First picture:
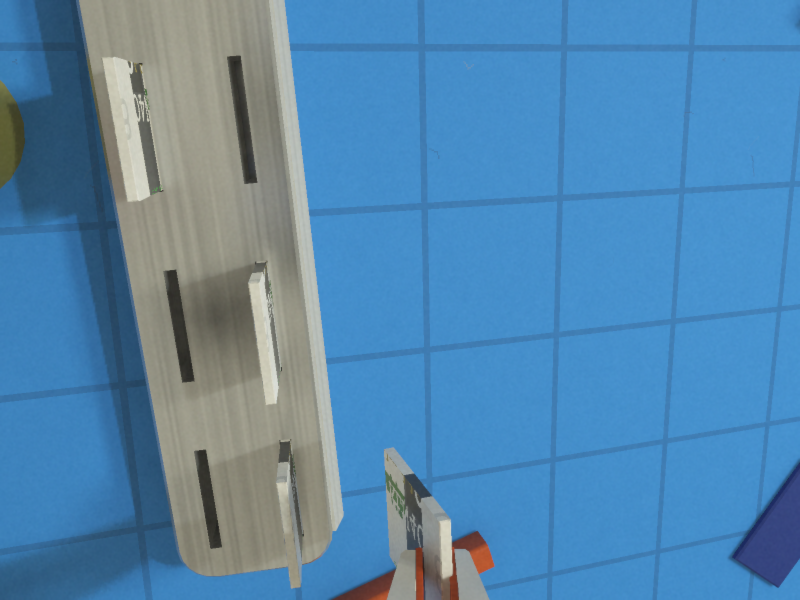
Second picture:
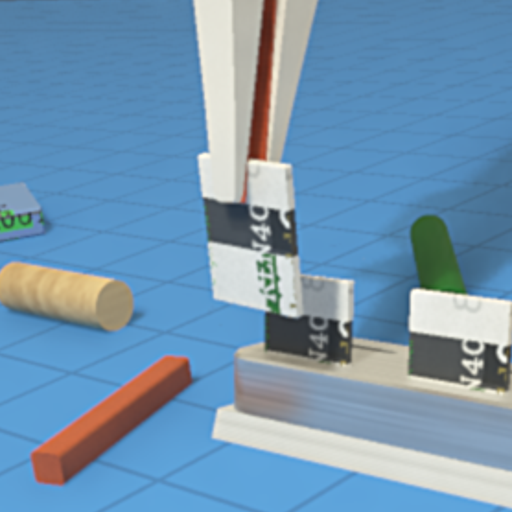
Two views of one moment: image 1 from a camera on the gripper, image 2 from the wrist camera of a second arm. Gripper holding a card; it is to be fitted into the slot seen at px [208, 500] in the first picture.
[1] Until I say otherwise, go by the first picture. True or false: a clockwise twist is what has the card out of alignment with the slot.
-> True
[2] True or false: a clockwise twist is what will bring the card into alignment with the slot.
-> False
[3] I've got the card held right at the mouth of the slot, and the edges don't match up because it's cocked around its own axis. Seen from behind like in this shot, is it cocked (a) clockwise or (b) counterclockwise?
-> a
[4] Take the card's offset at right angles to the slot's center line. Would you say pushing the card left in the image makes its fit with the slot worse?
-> No
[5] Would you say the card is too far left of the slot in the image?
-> No
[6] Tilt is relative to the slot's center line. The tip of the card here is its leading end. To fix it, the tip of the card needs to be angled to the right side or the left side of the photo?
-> It needs to be angled to the right side.
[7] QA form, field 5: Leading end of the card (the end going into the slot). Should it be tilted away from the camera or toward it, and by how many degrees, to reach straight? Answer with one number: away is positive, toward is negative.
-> -4.1°
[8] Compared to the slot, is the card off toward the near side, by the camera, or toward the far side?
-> Toward the near side, 8.8 mm.
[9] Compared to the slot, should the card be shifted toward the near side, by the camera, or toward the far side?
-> Toward the far side, 8.8 mm.
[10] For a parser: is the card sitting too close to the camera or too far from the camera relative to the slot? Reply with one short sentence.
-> It is too close to the camera.
